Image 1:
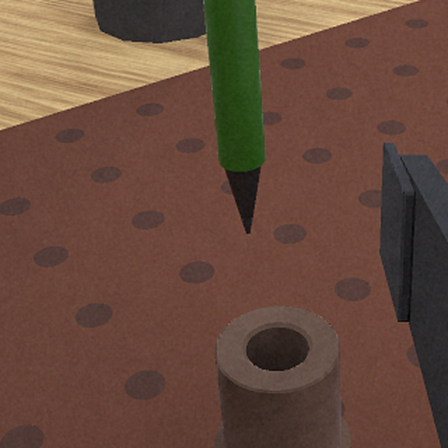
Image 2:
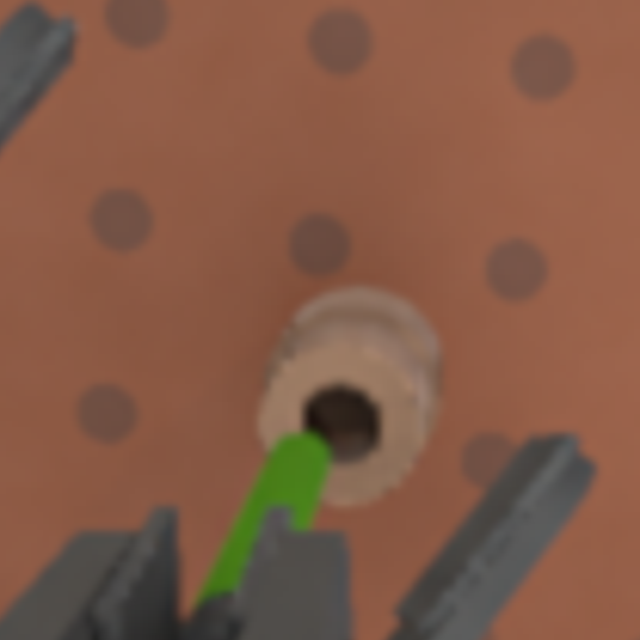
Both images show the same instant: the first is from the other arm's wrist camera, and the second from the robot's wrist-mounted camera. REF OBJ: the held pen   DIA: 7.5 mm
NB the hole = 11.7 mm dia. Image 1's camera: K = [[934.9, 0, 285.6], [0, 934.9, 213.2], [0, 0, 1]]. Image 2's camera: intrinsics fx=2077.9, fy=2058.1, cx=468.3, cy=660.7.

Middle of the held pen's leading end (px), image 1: (248, 232)
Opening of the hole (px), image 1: (277, 346)
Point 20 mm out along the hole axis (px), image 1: (272, 260)
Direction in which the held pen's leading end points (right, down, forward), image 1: [0.04, 0.83, 0.56]
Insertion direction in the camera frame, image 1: [0.04, 0.82, 0.58]
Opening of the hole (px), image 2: (340, 426)
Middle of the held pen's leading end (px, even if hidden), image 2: (308, 440)
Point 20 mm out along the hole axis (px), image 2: (330, 455)
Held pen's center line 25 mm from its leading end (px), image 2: (292, 478)
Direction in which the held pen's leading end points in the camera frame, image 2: [0.00, -0.28, 0.96]
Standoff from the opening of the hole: 25.4 mm
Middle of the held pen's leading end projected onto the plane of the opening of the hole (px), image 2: (323, 404)
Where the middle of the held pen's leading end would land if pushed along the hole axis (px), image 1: (256, 343)
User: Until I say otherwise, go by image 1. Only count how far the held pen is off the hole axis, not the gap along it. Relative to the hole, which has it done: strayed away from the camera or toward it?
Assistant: away
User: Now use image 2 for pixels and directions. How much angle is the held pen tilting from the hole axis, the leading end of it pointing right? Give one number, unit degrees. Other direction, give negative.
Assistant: 0
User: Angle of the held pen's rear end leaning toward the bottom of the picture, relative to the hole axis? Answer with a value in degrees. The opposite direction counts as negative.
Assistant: -1
